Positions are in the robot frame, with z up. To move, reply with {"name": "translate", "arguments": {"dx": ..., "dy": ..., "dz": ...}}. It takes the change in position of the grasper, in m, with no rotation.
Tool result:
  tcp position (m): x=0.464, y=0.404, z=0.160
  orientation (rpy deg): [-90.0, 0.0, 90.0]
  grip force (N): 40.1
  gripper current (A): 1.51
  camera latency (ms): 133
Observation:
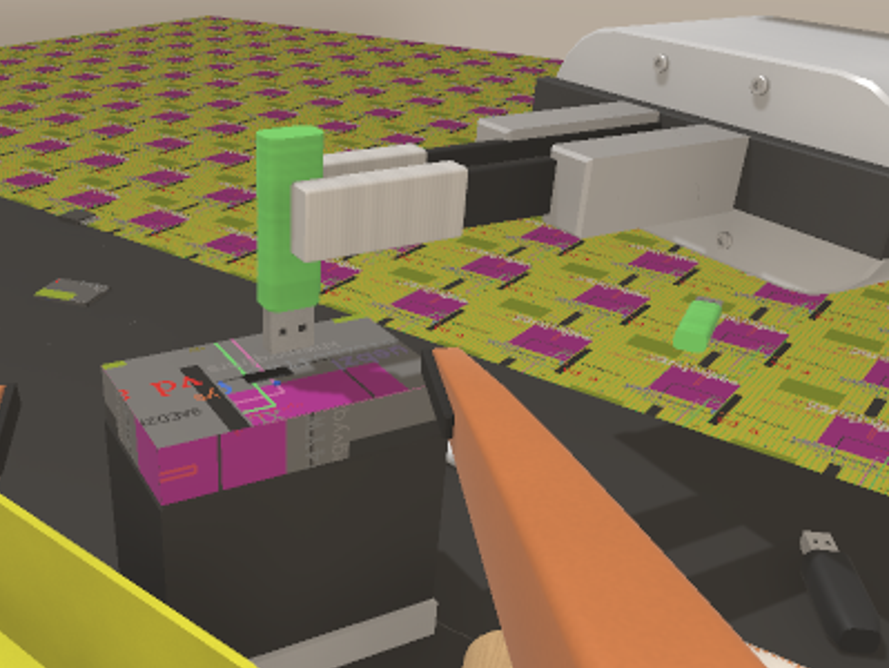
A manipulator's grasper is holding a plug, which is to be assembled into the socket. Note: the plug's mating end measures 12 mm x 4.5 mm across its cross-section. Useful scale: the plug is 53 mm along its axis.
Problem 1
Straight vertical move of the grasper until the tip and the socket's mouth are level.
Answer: {"name": "translate", "arguments": {"dx": 0.000, "dy": 0.000, "dz": -0.008}}
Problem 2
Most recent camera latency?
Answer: 133 ms
